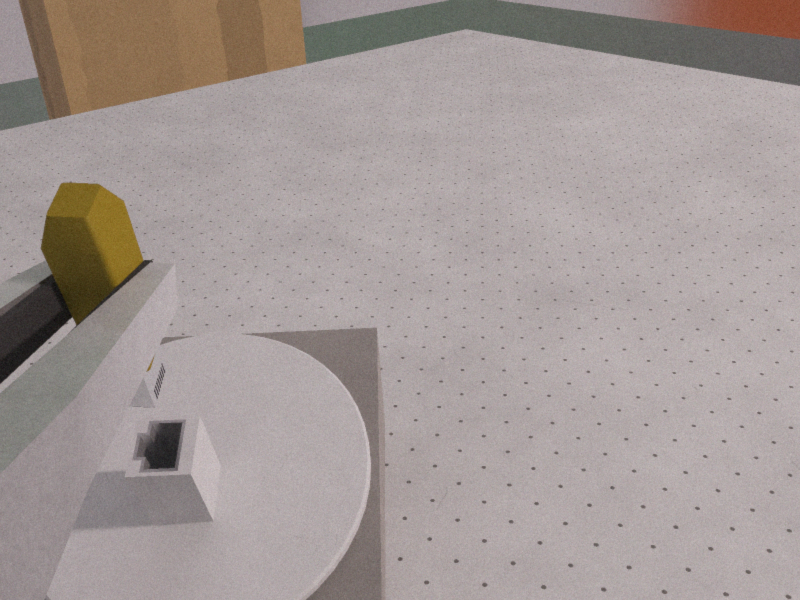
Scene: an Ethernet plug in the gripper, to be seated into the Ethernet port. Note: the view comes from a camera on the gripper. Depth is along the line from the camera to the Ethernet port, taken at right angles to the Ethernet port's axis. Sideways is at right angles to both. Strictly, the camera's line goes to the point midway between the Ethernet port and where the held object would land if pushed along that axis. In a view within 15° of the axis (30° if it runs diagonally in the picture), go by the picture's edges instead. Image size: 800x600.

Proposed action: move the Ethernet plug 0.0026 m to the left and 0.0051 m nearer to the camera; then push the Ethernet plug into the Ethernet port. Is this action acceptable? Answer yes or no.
No. Swing the Ethernet plug's tail end 2° to the left, pivoting on its tip. Roll it 4° anticlockwise, as seen from its tail end. Then make that move, and push it straight in.

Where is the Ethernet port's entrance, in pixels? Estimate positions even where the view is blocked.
(163, 445)

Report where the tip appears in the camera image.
(147, 386)

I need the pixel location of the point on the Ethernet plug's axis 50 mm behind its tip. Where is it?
(84, 227)

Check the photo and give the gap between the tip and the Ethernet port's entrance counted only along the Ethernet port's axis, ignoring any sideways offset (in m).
0.0165 m

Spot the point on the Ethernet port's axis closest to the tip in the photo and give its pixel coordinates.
(143, 407)

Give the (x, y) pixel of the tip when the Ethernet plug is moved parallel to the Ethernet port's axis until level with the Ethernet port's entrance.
(165, 424)

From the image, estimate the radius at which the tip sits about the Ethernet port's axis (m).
0.0058 m
